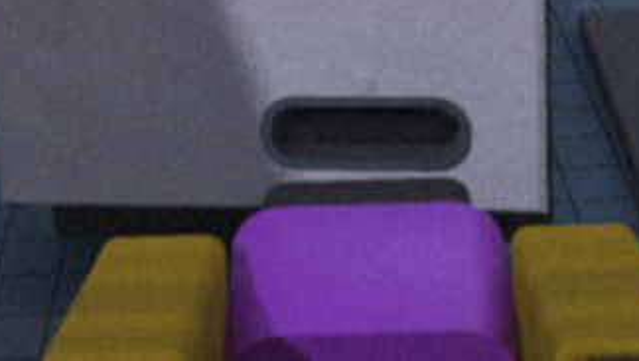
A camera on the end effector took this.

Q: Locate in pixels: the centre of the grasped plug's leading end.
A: (366, 205)
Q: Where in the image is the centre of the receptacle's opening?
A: (365, 134)
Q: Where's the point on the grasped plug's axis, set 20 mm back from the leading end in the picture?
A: (370, 335)
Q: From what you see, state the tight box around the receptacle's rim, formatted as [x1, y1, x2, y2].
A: [271, 105, 461, 162]
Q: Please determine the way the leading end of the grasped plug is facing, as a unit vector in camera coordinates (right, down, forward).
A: [0.01, -0.30, 0.95]
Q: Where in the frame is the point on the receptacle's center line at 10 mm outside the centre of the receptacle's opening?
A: (356, 183)
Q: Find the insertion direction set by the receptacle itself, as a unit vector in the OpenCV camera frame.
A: [0.12, -0.31, 0.94]
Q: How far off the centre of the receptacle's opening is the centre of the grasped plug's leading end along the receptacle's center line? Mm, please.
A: 18 mm
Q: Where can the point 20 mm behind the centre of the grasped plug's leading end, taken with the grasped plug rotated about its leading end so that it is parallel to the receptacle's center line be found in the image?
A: (344, 336)
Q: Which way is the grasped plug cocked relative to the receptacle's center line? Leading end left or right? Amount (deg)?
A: Left, 6.0°
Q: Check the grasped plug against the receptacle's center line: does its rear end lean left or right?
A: Right
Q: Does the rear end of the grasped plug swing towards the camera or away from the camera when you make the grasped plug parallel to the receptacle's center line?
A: Away
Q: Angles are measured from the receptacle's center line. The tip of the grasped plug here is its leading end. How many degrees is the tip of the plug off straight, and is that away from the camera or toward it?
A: 1.6°, away from the camera
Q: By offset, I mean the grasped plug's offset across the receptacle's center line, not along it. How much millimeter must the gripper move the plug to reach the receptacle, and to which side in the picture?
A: 1 mm to the left
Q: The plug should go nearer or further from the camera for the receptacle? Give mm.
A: Further, 3 mm.
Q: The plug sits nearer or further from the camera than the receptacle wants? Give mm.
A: Nearer, 3 mm.
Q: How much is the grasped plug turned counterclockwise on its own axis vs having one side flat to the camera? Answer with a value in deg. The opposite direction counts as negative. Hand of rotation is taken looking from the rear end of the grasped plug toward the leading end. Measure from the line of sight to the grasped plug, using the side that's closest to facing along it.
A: 0.0
